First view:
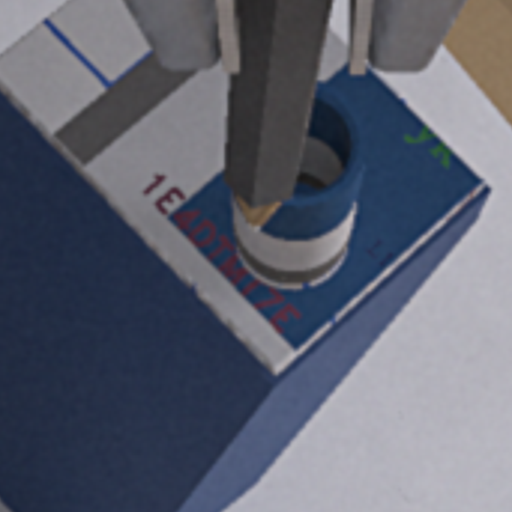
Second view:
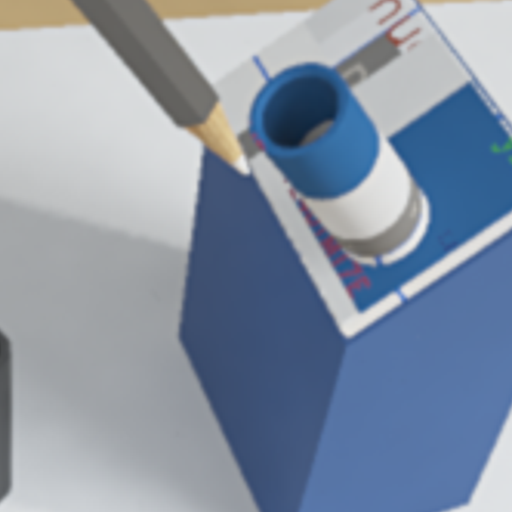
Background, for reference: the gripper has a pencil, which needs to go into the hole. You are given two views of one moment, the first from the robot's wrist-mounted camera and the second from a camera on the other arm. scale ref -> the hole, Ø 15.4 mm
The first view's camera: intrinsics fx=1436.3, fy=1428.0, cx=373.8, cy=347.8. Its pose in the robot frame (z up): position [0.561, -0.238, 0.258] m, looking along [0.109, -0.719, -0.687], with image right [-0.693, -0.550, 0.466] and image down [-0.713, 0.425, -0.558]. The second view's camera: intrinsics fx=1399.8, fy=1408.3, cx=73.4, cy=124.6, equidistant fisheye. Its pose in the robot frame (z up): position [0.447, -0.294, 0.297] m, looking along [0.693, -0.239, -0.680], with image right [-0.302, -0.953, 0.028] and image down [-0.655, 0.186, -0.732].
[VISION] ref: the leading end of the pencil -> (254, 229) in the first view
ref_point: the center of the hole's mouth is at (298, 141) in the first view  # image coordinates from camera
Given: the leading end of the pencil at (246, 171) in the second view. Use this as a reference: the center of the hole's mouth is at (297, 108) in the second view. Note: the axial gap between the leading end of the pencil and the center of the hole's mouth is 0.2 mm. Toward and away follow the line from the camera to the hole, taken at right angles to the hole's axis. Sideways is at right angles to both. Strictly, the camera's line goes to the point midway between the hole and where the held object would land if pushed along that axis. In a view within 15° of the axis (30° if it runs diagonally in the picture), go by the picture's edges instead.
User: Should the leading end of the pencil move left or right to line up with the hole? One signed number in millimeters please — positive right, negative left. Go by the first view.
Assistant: 5.9
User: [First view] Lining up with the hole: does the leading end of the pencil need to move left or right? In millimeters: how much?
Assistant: 5.9 mm right
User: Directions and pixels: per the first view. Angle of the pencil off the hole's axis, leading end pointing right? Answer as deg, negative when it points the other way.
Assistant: -2
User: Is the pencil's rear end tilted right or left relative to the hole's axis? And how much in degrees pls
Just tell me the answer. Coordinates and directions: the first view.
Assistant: 2° right
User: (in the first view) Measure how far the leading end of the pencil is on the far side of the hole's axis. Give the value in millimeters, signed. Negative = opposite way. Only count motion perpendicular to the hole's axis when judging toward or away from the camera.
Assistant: -13.8
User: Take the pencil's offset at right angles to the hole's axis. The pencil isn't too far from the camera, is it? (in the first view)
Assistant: No, it isn't.
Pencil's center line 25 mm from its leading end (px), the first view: (262, 168)
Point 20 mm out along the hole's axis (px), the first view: (303, 85)
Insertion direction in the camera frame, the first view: [-0.08, 0.22, 0.97]
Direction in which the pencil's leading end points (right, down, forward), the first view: [-0.12, 0.23, 0.97]
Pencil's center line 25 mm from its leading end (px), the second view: (189, 100)
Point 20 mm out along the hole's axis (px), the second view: (252, 49)
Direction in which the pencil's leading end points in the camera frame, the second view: [0.47, 0.50, 0.72]
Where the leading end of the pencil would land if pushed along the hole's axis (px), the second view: (246, 172)
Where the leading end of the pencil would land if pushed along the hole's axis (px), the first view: (254, 229)
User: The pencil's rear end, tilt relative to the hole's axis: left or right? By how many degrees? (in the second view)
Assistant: 2° right
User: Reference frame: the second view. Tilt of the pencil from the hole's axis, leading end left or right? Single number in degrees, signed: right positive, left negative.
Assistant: -2
